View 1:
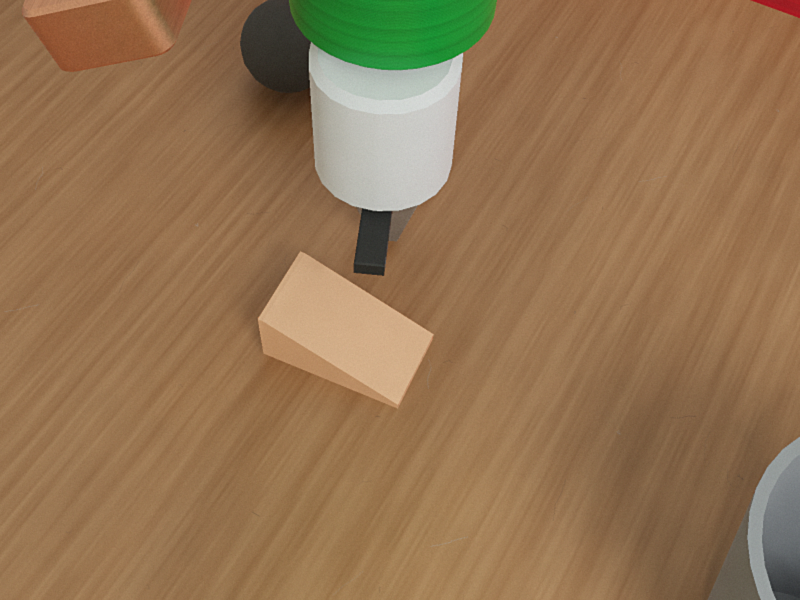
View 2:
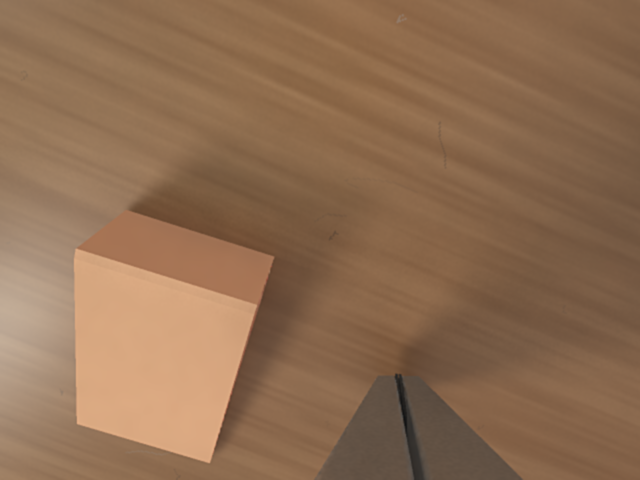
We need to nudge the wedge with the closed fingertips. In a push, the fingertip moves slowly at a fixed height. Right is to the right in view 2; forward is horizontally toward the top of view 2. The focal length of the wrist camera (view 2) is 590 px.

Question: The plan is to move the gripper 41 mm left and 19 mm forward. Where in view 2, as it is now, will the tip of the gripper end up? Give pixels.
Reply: [214, 311]

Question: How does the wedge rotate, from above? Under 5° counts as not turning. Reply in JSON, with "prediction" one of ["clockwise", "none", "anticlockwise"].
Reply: {"prediction": "anticlockwise"}
